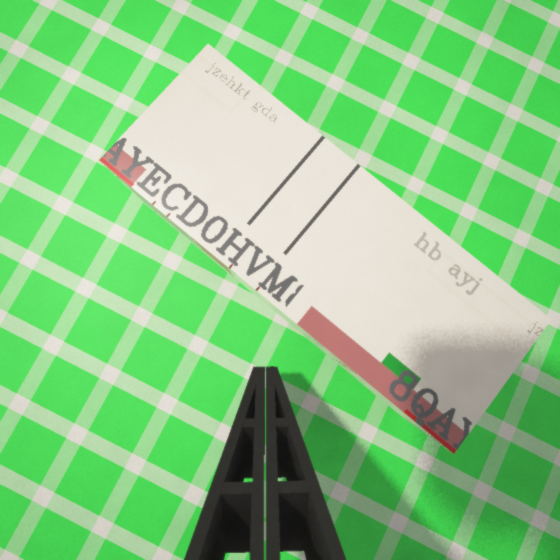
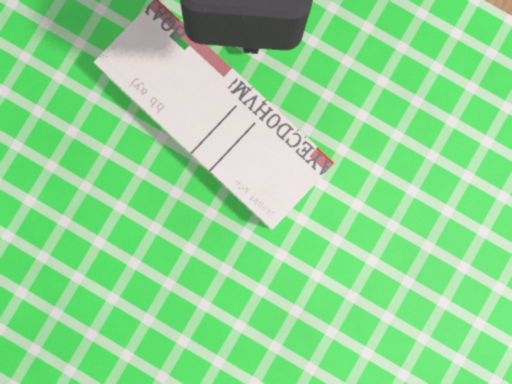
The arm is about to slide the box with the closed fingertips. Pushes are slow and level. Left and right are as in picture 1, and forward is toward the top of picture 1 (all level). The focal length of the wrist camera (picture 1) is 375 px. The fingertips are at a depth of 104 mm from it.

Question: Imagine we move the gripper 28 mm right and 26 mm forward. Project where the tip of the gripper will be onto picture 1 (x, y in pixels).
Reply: (362, 293)

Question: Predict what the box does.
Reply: It slides, and turns counterclockwise by about 25° (seen from above).

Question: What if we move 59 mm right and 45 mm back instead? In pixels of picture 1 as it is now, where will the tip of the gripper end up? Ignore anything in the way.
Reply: (483, 556)
